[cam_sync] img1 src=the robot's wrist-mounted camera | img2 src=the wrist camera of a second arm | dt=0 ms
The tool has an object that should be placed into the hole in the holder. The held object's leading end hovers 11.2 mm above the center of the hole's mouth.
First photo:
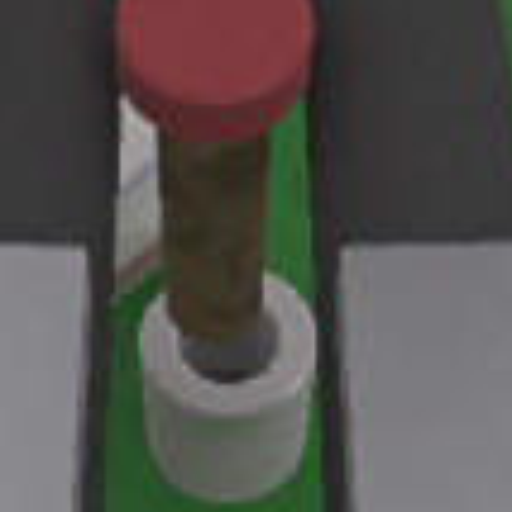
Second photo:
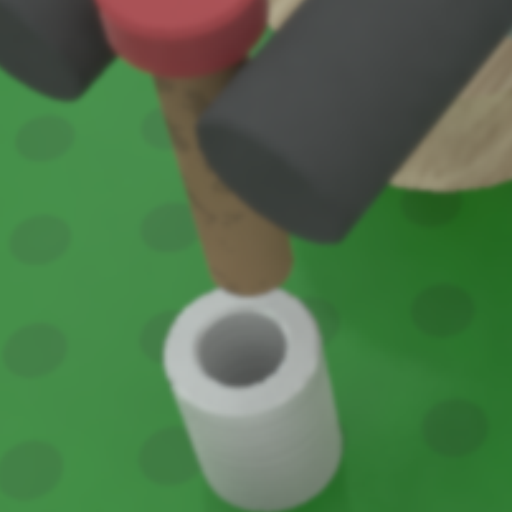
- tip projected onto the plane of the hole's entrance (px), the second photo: [269, 332]
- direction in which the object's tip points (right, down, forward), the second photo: [0.02, 0.52, 0.86]
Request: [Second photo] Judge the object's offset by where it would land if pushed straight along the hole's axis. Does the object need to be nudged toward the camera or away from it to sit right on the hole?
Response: Toward it
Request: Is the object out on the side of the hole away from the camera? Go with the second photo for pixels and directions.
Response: Yes
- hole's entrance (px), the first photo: [228, 337]
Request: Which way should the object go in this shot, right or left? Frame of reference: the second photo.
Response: It should go left.
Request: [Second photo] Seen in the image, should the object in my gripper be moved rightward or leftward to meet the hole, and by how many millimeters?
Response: Leftward, 3 mm
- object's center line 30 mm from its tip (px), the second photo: [197, 51]
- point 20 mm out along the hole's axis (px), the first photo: [230, 223]
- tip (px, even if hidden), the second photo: [253, 269]
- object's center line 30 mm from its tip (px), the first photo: [213, 98]
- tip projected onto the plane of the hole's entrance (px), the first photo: [213, 365]
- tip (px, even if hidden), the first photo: [213, 306]
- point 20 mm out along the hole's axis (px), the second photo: [208, 227]
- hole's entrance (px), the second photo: [242, 346]
